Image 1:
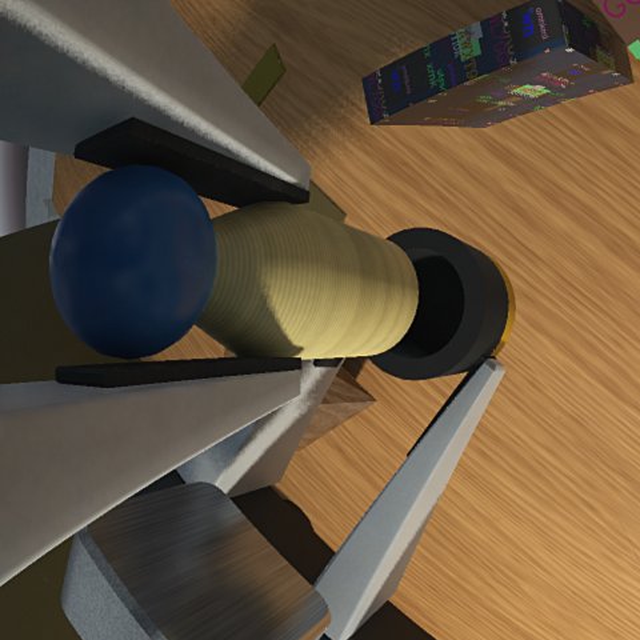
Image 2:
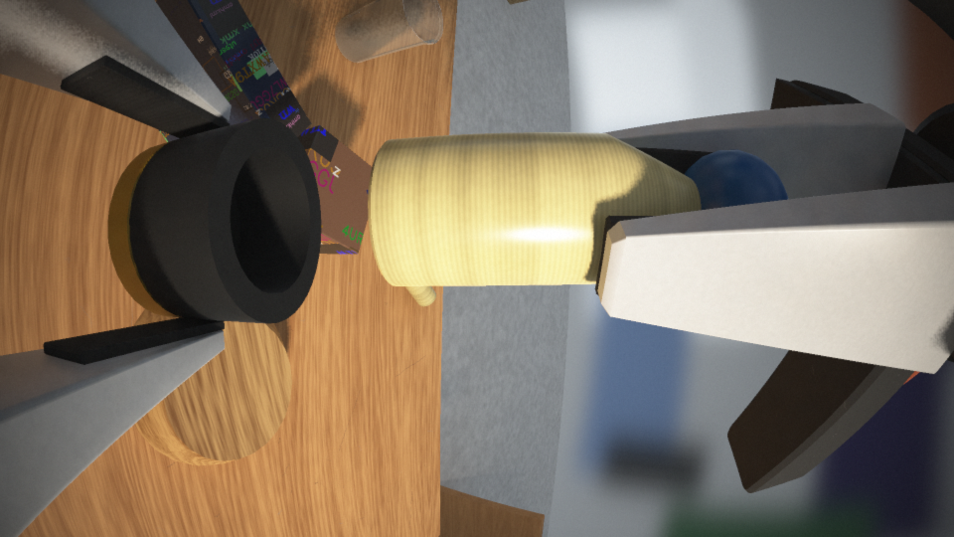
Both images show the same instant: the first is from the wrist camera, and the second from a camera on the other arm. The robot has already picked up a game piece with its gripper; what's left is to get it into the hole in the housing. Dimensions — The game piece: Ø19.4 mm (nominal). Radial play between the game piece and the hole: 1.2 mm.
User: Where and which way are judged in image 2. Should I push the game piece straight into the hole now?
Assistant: Yes. It's lined up and straight, so guide it straight in.
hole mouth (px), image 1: [413, 303]
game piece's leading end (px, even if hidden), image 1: [367, 296]
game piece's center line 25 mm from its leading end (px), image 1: [272, 281]
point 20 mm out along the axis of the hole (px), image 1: [363, 295]
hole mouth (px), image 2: [276, 220]
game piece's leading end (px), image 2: [392, 212]
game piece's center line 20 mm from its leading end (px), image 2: [544, 208]
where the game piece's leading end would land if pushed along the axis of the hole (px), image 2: [276, 220]
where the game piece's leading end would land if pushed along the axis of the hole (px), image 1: [413, 303]
